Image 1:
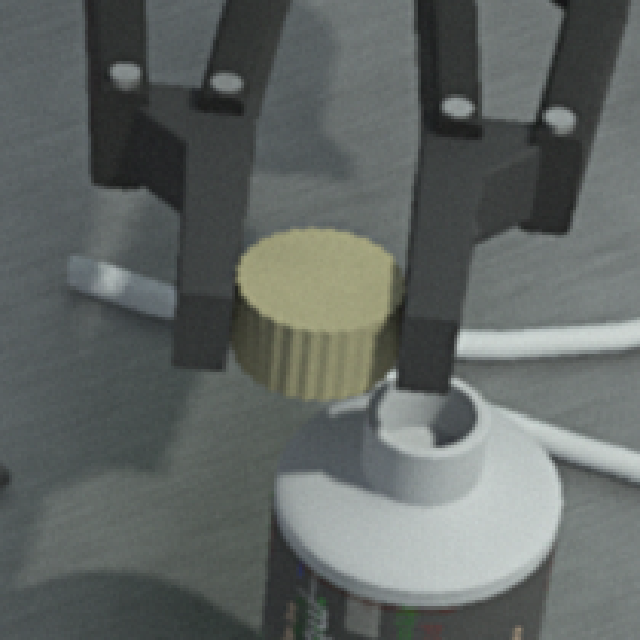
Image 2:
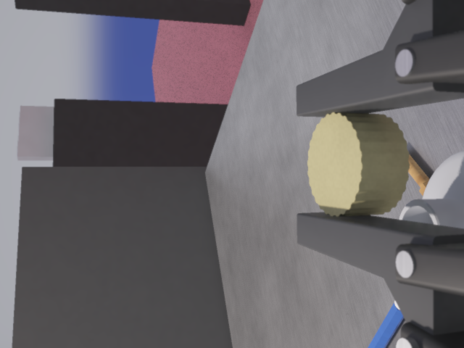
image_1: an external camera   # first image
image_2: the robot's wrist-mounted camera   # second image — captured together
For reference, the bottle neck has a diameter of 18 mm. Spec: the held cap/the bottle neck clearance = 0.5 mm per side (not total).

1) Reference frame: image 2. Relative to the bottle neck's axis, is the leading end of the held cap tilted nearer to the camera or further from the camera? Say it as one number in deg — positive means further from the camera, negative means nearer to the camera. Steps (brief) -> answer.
Leading end at x=376, y=164
10 mm back along its center line: x=341, y=164
If it were straight, that would be at x=339, y=164
The difference has a component of 1.6 px nearer to the camera
At about 1.99 px/mm, that's 1.6 / 1.99 = 0.8 mm
Its rear end leans asin(0.8 / 10) = 5° that way, so its leading end points further from the camera
=> 5
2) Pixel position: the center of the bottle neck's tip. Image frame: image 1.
x=428, y=413
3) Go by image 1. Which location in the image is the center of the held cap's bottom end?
x=313, y=347
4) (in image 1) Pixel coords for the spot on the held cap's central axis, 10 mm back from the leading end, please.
x=319, y=292
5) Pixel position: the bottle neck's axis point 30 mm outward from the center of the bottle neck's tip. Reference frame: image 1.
x=447, y=259
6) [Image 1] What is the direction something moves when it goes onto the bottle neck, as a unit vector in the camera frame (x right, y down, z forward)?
[-0.03, 0.64, 0.77]
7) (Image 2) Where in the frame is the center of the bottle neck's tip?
x=417, y=235
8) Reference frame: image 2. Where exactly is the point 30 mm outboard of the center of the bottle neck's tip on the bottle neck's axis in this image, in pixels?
x=305, y=239
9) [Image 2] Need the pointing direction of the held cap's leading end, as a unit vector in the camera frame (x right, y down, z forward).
[0.94, -0.01, 0.35]
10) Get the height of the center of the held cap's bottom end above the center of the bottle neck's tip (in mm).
11.0
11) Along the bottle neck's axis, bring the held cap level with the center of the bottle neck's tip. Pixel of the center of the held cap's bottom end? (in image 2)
x=416, y=164
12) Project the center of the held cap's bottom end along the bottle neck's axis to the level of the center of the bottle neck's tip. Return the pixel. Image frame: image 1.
x=308, y=403
